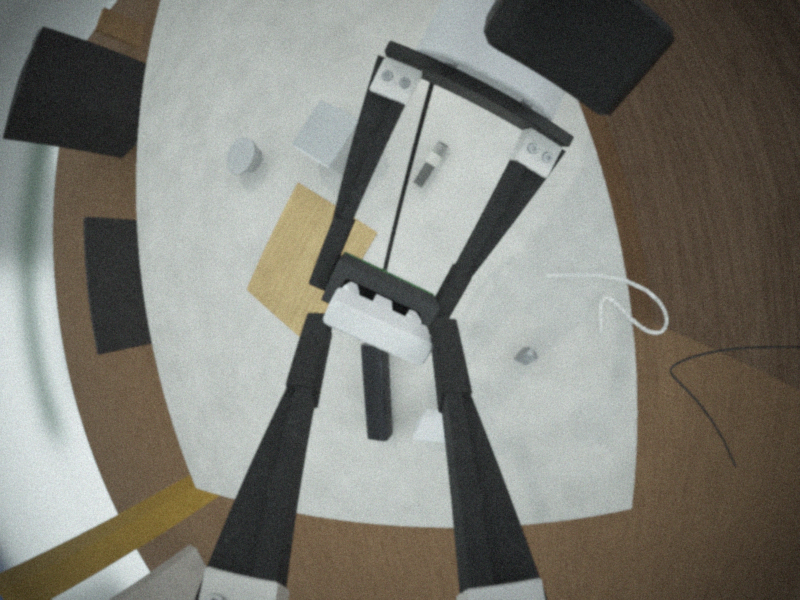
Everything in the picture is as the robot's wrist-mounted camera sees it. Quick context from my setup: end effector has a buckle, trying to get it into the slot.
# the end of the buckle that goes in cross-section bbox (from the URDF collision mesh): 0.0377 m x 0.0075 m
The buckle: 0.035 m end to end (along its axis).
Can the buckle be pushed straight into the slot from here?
Yes. It's lined up and straight, so push it straight in.
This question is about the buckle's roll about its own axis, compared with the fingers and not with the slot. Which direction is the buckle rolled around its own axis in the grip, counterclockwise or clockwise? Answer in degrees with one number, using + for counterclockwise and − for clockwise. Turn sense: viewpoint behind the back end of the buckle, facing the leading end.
-24
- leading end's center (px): (380, 304)
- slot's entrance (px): (380, 303)
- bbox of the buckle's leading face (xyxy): [343, 281, 417, 326]
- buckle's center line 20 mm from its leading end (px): (379, 320)
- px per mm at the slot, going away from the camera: 2.1
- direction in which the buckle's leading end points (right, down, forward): [-0.03, -0.31, 0.95]
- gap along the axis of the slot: 0.5 mm
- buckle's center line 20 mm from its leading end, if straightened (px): (379, 320)
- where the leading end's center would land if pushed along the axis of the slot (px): (380, 304)
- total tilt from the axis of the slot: 0°
